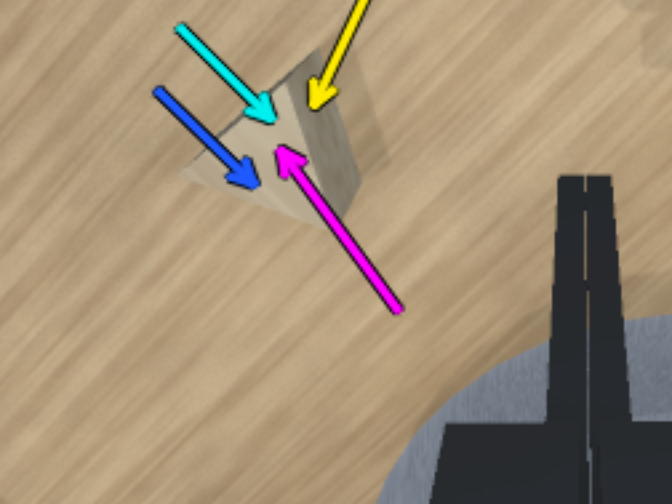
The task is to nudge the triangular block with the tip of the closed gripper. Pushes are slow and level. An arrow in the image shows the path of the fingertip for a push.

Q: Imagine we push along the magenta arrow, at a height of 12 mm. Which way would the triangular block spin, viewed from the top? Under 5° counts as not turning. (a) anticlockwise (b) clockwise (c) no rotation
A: a
